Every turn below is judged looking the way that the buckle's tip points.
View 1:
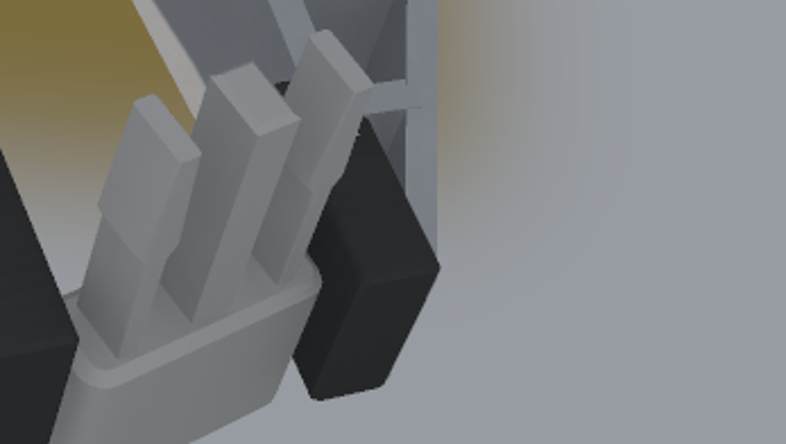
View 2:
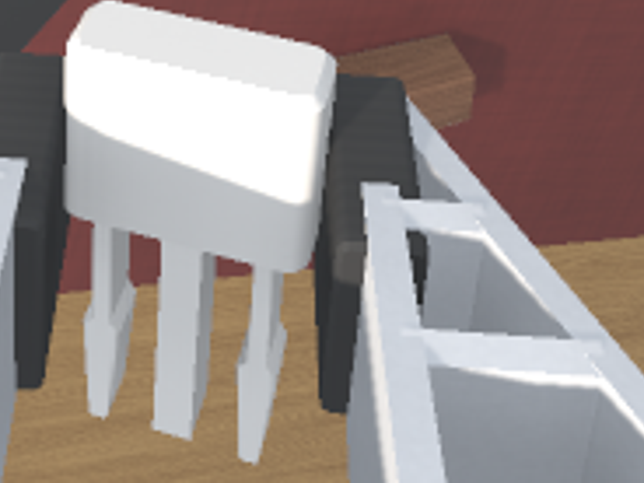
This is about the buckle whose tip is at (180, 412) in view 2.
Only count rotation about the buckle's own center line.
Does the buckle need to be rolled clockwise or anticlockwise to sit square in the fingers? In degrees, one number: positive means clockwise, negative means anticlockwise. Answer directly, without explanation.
-14

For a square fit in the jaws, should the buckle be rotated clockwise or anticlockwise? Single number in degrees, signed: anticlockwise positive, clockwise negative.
14
